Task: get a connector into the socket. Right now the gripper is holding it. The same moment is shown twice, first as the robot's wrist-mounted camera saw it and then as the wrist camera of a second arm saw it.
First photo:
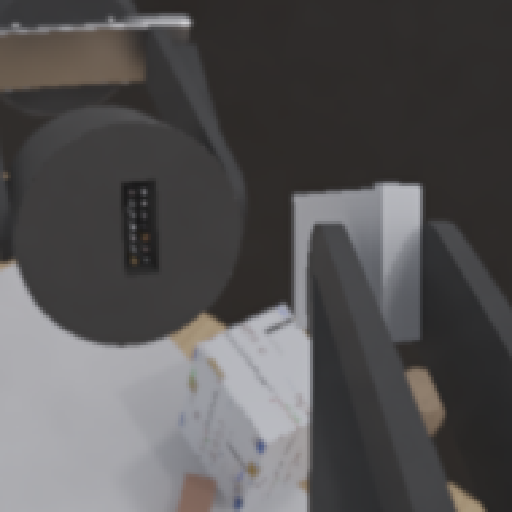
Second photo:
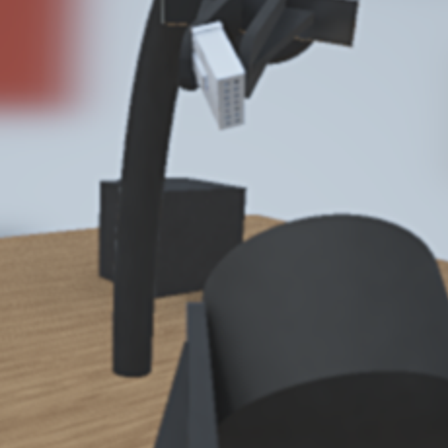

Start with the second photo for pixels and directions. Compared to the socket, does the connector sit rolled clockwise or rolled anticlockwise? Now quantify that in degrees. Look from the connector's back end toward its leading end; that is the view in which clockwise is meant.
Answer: 8° clockwise
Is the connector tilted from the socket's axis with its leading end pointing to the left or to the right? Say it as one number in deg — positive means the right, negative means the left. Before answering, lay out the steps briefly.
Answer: Leading end at (231, 103)
20 mm back along its center line: (211, 60)
If it were straight, that would be at (227, 70)
The difference has a component of 13.6 px to the left
At about 3.08 px/mm, that's 13.6 / 3.08 = 4.4 mm
Its back end leans asin(4.4 / 20) = 13° that way, so its leading end points to the right
Final answer: 13
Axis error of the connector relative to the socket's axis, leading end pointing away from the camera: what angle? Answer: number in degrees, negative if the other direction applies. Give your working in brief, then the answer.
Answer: Leading end at (231, 103)
20 mm back along its center line: (211, 60)
If it were straight, that would be at (227, 70)
The difference has a component of 14.6 px nearer to the camera
At about 2.61 px/mm, that's 14.6 / 2.61 = 5.6 mm
Its back end leans asin(5.6 / 20) = 16° that way, so its leading end points further from the camera
Final answer: 16
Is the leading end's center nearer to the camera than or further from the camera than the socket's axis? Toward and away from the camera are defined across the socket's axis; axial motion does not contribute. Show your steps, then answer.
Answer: The second photo: leading end at (231, 103), socket at (314, 295)
The first photo: leading end at (311, 261), socket at (140, 228)
Let g be the gap along the axis, d the offset away from the second photo's camera, and s the offset to the right in the second photo
s ≈ -13.9 mm
In the second photo it looks 61.5 mm out along the axis: 0.79 g - 0.62 d - 0.04 s = 61.5
In the first photo it looks 26.5 mm out along the axis: 0.33 g + 0.55 d - 0.76 s = 26.5
Solving: g = 67.9 mm, d = -11.8 mm
Final answer: Nearer
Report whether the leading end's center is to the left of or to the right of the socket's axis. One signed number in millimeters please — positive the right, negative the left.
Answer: -13.9
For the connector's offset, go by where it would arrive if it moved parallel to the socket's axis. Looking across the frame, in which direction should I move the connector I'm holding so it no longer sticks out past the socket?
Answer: To the right.
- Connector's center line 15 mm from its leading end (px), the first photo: (367, 262)
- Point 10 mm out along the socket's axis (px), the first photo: (150, 238)
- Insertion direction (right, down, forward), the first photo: [-0.26, -0.28, 0.93]
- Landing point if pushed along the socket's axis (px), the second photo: (250, 270)
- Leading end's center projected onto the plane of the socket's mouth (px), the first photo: (200, 189)
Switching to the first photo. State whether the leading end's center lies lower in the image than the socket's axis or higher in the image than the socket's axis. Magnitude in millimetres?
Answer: 9.2 mm higher
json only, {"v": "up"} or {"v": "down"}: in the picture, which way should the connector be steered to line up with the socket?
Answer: {"v": "down"}
